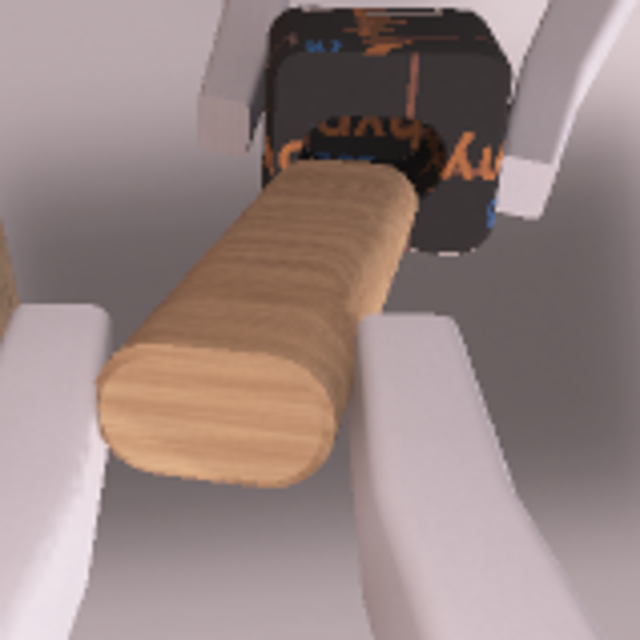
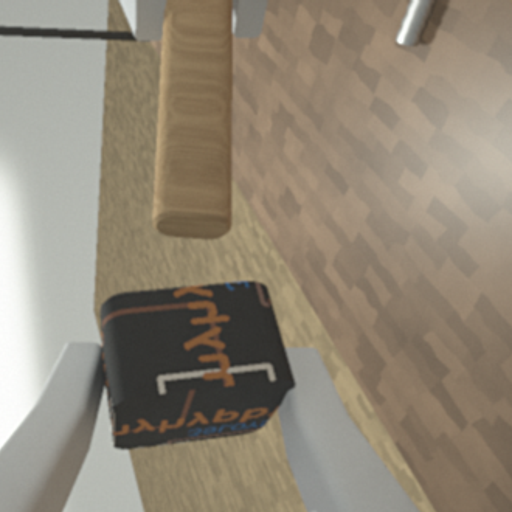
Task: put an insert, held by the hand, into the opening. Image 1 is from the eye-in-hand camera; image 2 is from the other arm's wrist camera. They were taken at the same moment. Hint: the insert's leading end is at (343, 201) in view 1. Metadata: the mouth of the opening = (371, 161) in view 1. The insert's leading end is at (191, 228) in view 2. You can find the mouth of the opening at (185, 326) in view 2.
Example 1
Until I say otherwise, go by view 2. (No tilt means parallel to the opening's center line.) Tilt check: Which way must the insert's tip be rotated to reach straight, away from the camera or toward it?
The tip must be rotated 6° toward the camera.
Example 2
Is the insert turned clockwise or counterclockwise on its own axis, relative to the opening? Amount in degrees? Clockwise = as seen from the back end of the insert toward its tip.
0 deg
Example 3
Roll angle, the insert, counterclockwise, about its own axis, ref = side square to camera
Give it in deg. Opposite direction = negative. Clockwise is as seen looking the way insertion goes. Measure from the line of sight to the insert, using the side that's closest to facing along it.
8
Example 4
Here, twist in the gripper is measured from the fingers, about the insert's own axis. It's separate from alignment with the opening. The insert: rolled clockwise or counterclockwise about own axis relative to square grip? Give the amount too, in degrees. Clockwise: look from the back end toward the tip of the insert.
1 deg clockwise
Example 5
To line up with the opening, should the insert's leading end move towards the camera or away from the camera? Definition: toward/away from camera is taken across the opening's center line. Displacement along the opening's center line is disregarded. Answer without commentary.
away
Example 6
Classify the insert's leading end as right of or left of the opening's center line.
right
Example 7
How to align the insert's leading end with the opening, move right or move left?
left
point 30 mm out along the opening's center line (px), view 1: (386, 229)
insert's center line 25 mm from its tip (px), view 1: (319, 239)
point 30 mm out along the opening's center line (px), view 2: (166, 233)
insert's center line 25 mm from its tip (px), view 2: (194, 152)
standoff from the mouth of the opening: 28.2 mm
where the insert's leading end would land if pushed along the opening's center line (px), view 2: (212, 316)
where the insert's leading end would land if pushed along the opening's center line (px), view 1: (333, 140)
